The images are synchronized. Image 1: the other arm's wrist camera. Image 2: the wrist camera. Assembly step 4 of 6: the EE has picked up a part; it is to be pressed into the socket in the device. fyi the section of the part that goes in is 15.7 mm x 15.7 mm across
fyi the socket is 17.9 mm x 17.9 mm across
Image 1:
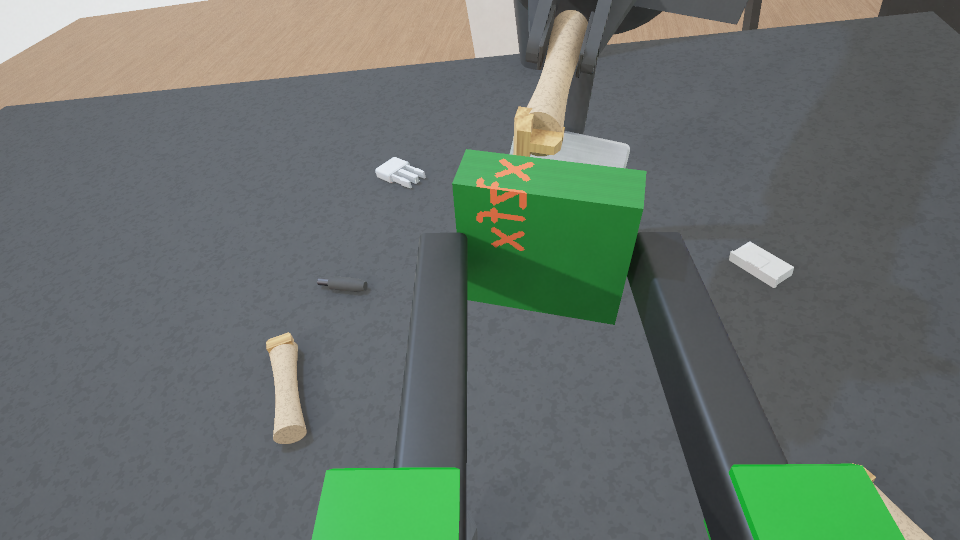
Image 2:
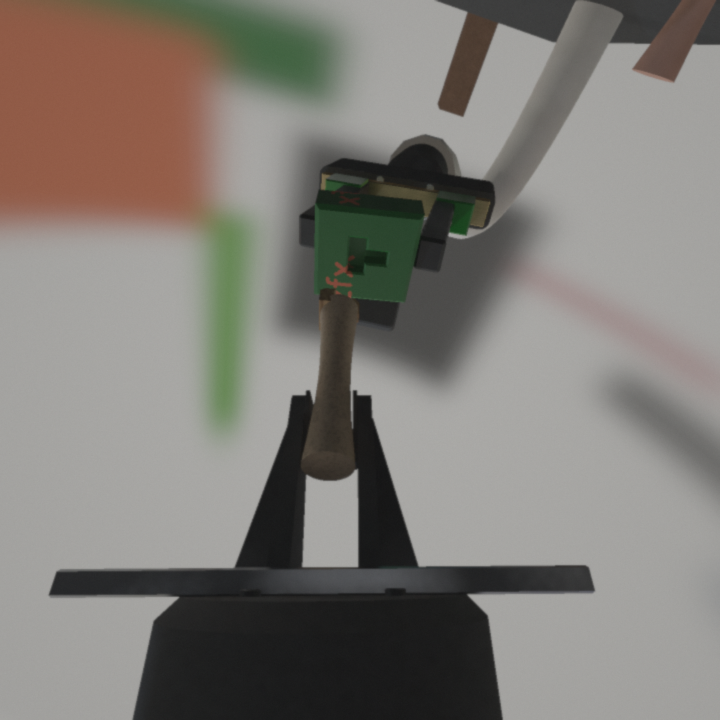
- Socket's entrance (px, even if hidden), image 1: (553, 224)
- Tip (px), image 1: (535, 148)
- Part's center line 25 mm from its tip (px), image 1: (548, 103)
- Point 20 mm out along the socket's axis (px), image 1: (563, 180)
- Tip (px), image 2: (340, 300)
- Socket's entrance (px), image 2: (367, 257)
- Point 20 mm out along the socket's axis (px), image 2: (367, 282)
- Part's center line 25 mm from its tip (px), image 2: (336, 344)
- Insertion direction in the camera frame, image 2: [0.02, -0.72, 0.70]
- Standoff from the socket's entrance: 30 mm
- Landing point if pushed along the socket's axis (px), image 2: (343, 262)
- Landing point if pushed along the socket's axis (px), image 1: (517, 210)

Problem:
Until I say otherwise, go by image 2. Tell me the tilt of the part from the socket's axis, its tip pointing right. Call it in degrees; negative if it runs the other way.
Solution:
-1

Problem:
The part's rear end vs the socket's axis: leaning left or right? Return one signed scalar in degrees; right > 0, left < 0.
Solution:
1

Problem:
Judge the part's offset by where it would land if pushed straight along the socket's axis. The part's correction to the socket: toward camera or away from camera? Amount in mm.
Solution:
Toward camera, 3 mm.

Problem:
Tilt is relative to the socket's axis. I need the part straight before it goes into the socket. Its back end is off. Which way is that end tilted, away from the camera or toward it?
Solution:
Away from the camera.

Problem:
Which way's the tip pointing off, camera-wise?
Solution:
Toward the camera.

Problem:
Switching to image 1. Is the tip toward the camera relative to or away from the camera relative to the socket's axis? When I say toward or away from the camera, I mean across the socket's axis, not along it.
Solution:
Toward
